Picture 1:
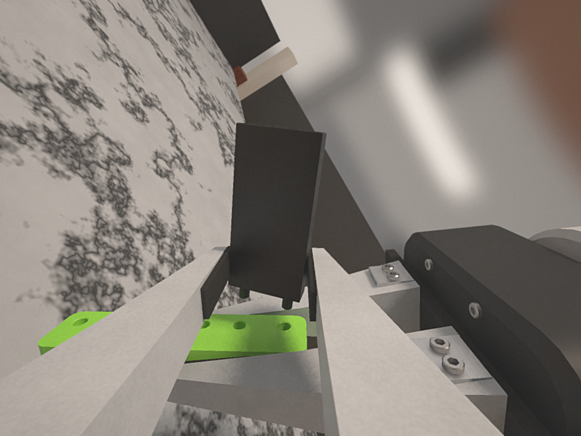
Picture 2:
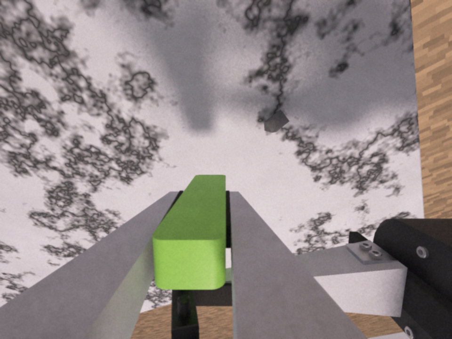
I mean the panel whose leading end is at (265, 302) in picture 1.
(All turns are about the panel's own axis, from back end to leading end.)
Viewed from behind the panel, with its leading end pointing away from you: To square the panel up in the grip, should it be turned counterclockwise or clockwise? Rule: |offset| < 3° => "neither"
counterclockwise
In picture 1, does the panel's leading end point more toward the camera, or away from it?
away
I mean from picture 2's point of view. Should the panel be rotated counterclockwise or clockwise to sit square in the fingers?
clockwise
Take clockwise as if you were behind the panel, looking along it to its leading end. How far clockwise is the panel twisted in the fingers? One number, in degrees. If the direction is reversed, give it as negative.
13
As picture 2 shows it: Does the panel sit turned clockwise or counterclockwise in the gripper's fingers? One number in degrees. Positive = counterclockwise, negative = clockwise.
13
